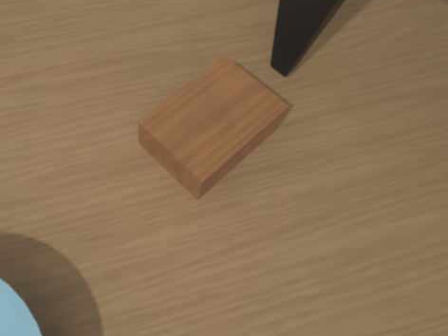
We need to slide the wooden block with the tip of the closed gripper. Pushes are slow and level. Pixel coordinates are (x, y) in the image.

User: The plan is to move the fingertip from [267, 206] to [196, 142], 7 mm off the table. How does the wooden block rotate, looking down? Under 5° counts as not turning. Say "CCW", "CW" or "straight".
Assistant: CW
